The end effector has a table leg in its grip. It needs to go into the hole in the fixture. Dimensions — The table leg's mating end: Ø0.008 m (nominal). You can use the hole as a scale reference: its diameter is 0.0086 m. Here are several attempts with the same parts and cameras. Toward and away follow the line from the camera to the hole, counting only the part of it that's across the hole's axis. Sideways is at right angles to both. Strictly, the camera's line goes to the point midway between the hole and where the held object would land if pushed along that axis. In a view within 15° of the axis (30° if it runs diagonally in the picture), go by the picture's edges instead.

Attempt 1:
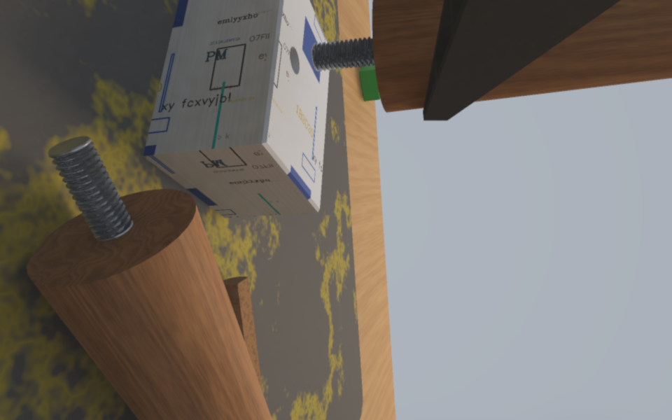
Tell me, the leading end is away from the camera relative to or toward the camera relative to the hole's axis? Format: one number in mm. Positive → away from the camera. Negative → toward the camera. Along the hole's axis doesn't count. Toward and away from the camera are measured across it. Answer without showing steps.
-12
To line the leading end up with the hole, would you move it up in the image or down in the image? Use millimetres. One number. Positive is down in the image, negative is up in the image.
0
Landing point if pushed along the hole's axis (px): (282,62)
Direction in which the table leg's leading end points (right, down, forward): [-0.96, 0.02, 0.26]

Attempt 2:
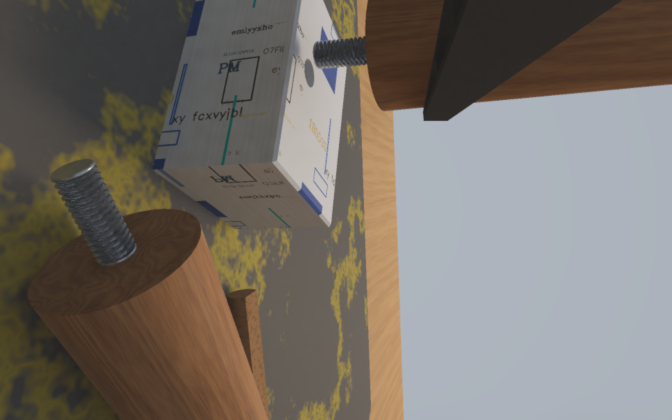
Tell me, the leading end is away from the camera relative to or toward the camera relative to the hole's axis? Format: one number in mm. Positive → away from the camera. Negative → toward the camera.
-4
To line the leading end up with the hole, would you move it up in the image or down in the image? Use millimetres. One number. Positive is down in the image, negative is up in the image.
5
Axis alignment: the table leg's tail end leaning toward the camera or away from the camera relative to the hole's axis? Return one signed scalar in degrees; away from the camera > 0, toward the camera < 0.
-4
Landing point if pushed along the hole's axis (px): (302,57)
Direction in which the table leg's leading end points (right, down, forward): [-0.94, -0.02, 0.35]

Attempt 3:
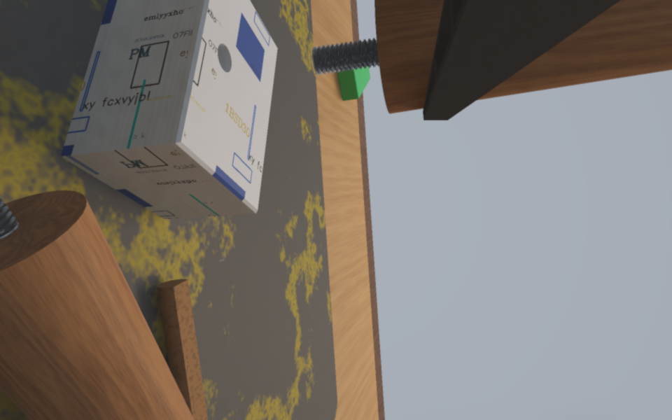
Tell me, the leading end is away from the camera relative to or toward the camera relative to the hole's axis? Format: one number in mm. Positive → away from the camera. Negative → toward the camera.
-5
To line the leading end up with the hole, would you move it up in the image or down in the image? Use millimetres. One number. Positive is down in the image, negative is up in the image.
-5
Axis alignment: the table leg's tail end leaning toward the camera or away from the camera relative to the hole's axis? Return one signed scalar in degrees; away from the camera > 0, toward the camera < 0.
3
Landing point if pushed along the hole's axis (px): (221,75)
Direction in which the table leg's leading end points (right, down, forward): [-0.97, 0.07, 0.22]

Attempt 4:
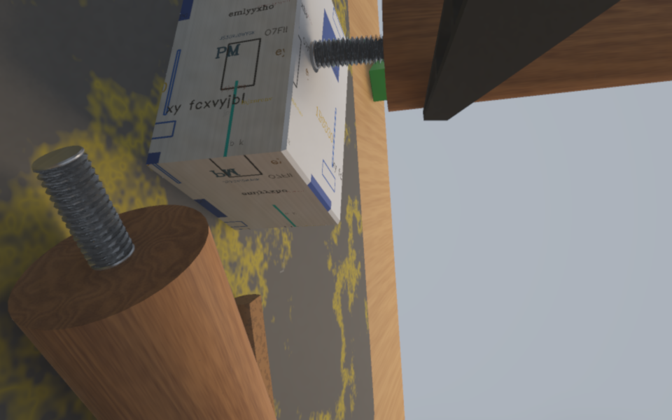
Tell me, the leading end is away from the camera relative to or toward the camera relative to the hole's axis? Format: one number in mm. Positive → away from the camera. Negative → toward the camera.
-2
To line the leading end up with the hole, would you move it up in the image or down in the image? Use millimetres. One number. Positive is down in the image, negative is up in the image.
1
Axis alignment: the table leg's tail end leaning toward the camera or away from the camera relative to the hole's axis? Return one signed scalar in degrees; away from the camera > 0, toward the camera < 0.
6
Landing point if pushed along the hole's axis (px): (312,55)
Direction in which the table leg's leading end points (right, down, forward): [-0.99, 0.04, 0.15]

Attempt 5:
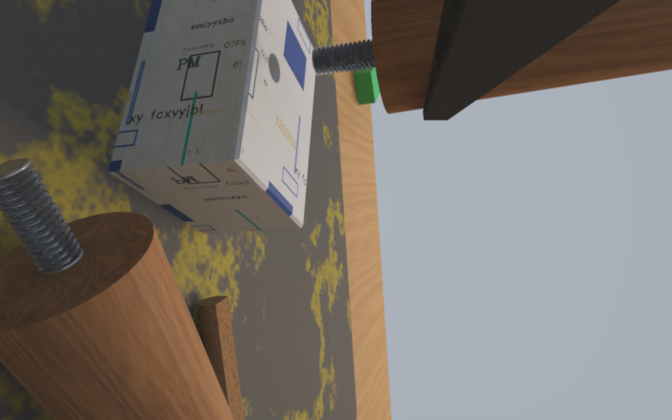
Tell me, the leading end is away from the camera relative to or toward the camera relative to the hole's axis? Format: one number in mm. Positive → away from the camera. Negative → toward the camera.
0
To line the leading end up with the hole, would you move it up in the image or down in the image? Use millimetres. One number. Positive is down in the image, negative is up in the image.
0
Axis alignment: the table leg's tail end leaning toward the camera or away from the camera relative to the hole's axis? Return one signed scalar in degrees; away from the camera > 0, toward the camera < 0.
0
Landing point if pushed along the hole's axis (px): (274,68)
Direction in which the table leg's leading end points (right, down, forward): [-0.96, 0.06, 0.27]

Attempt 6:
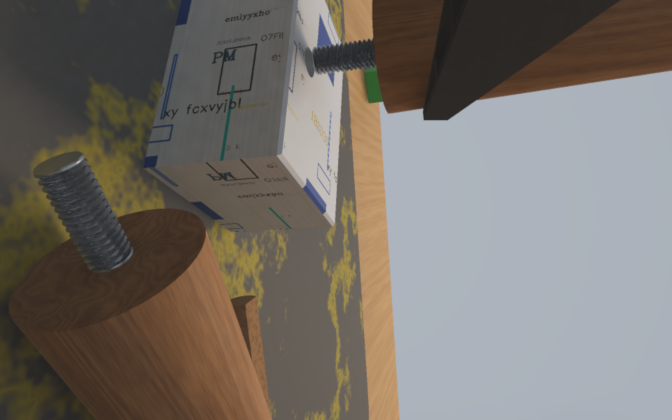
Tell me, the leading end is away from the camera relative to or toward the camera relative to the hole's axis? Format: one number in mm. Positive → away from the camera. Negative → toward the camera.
0
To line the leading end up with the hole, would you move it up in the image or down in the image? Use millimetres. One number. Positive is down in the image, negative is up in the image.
0
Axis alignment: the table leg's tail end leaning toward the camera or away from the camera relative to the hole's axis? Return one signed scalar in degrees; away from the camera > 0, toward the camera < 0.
0
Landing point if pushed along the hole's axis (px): (309,62)
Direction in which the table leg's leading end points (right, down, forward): [-0.96, 0.06, 0.26]

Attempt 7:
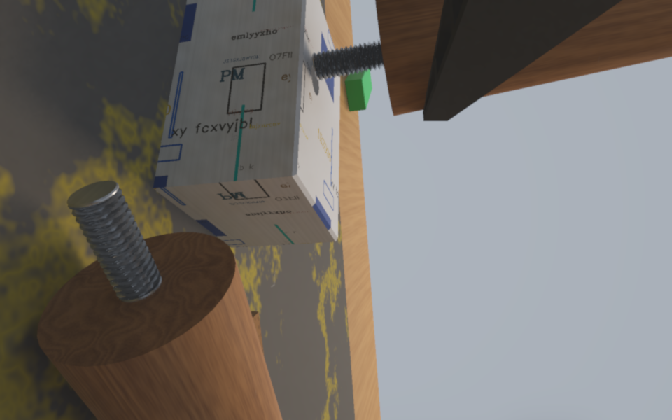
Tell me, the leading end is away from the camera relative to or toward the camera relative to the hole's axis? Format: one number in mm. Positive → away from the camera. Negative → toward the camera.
-3
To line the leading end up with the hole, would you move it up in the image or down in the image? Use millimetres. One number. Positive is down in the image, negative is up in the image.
4
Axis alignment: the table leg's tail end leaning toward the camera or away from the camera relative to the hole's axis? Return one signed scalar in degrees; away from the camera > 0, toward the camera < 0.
2
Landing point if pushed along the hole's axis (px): (311,67)
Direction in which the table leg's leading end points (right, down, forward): [-0.97, 0.13, 0.19]

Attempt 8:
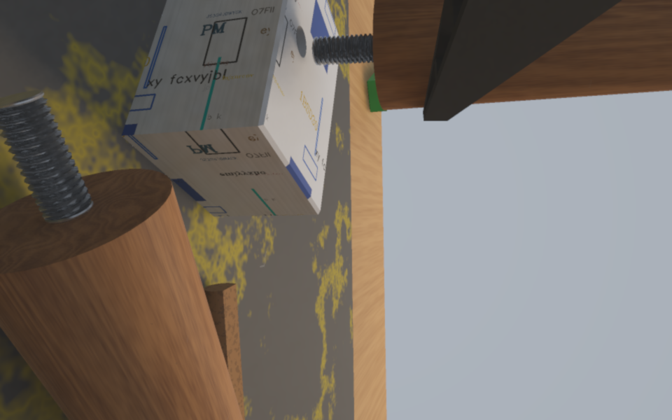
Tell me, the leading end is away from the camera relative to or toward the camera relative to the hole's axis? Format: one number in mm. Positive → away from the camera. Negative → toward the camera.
3
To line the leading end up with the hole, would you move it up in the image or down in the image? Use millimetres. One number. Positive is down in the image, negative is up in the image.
-3
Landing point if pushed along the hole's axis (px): (305,52)
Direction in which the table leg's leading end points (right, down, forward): [-0.97, -0.03, 0.26]
